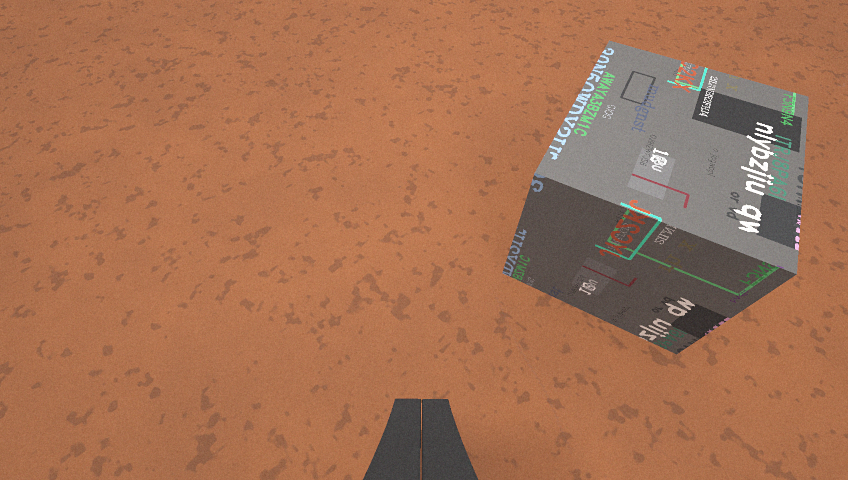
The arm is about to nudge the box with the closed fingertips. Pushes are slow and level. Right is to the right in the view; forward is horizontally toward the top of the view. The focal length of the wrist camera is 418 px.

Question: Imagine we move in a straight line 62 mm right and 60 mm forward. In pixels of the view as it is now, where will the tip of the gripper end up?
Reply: (603, 221)

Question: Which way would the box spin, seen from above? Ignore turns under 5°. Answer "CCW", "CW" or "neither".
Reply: neither

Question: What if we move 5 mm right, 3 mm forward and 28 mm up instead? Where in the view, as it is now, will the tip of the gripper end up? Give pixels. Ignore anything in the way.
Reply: (445, 358)

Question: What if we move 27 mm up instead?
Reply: (421, 374)

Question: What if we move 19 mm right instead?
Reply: (496, 405)

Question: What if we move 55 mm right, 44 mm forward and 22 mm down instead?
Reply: (572, 293)
